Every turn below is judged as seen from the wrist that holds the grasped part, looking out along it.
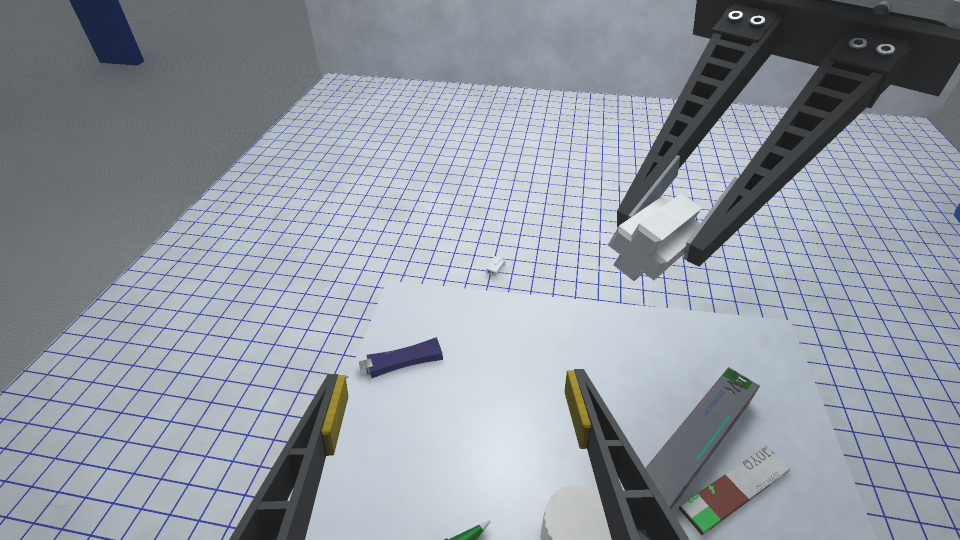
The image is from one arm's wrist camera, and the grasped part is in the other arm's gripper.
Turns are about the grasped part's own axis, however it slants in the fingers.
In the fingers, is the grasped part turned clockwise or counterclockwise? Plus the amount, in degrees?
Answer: Counterclockwise, 13°
